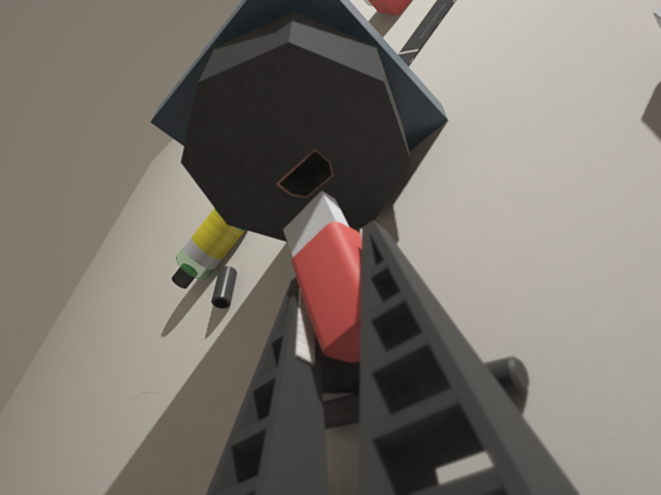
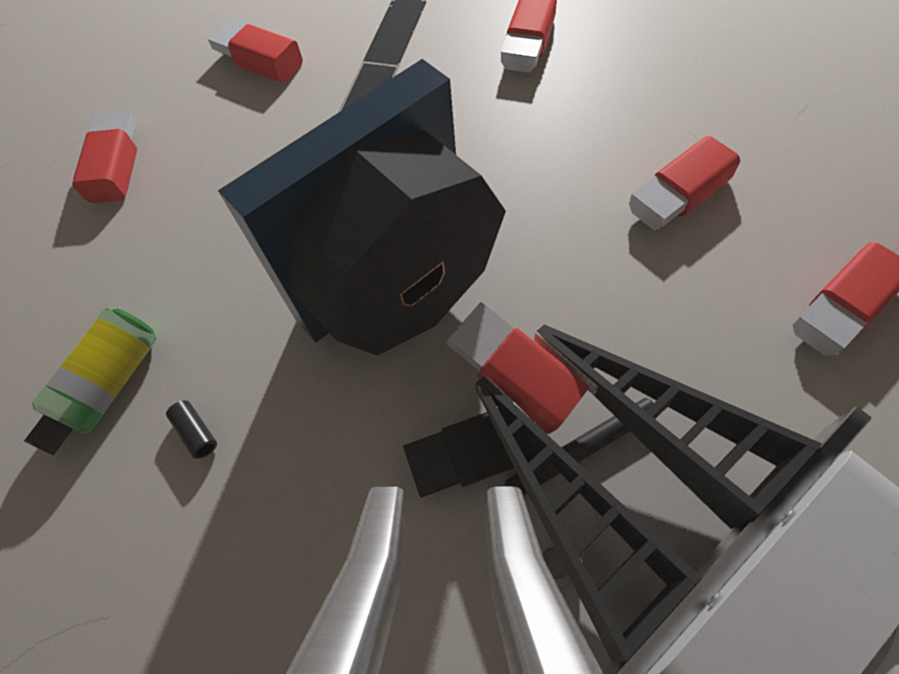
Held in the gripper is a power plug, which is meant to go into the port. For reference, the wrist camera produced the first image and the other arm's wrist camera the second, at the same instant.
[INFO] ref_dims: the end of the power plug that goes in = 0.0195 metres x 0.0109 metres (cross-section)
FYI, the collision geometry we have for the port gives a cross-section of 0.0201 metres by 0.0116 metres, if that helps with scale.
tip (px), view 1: (313, 216)
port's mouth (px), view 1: (307, 177)
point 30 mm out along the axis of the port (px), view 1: (305, 229)
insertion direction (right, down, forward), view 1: [-0.01, -0.68, 0.73]
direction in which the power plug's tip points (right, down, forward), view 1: [-0.30, -0.69, 0.66]
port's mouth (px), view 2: (423, 286)
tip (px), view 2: (462, 324)
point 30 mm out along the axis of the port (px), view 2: (476, 336)
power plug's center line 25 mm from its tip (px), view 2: (514, 366)
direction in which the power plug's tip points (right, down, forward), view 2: [-0.77, -0.63, 0.11]
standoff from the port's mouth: 22 mm
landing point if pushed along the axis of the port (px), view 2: (425, 289)
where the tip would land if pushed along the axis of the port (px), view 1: (314, 180)

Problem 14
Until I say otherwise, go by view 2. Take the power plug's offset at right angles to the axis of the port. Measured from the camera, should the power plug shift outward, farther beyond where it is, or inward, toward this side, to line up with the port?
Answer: Inward

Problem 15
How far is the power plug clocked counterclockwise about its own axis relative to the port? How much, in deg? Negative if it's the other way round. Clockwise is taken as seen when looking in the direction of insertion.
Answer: 0

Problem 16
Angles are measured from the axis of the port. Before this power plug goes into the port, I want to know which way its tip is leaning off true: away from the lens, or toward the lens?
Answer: Toward the lens
